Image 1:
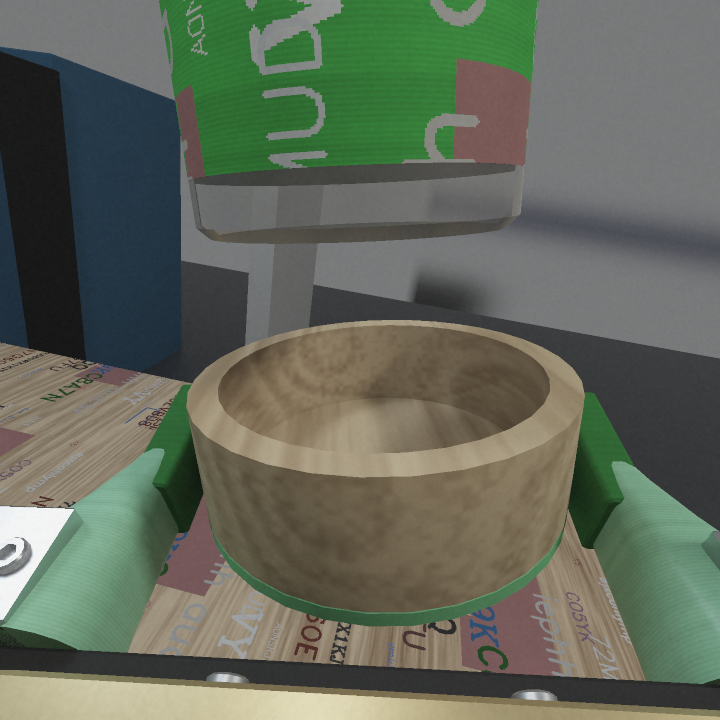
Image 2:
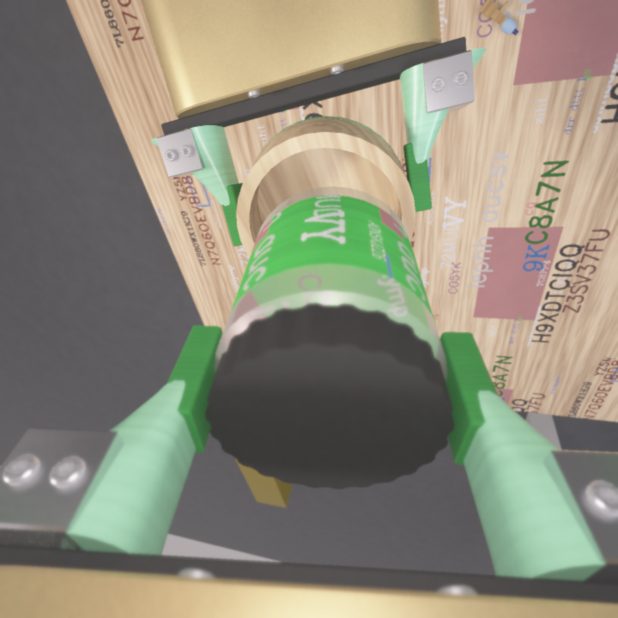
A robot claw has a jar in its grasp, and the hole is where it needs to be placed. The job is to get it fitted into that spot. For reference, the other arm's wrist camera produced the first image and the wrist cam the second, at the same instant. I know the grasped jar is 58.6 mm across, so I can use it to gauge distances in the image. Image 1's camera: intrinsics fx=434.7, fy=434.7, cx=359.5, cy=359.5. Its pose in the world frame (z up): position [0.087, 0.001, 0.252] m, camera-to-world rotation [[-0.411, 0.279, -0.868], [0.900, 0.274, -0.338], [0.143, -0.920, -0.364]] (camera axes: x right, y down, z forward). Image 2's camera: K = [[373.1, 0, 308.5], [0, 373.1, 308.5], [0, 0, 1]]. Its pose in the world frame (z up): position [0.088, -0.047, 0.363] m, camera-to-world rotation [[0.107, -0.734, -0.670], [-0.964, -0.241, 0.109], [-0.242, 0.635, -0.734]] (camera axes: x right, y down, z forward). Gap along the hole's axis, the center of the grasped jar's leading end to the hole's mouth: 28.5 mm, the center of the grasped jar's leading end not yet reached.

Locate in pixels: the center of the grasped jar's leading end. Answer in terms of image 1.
[358, 229]
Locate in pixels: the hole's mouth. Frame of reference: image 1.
[380, 367]
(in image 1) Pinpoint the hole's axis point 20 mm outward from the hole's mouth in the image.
[377, 273]
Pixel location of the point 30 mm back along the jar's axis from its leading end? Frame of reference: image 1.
[350, 44]
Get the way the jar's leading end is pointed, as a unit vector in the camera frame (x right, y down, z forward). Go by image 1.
[0.04, 0.94, 0.34]
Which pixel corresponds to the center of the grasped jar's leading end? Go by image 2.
[331, 260]
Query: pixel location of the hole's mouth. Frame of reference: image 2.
[324, 227]
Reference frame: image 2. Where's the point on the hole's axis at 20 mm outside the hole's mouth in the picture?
[323, 250]
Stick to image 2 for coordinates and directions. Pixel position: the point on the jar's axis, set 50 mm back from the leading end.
[329, 355]
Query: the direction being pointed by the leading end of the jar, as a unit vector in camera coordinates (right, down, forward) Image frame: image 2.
[0.06, -0.63, 0.77]
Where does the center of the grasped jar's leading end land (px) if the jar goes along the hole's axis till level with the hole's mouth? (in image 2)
[332, 226]
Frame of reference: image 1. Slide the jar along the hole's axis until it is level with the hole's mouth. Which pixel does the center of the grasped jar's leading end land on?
[363, 367]
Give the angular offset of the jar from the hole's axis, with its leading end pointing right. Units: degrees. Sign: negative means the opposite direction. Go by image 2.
0
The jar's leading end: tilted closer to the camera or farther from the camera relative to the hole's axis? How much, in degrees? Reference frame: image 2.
0 degrees
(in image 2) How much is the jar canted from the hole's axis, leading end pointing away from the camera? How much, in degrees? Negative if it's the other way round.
0
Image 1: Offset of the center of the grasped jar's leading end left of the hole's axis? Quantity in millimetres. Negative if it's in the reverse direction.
3.6
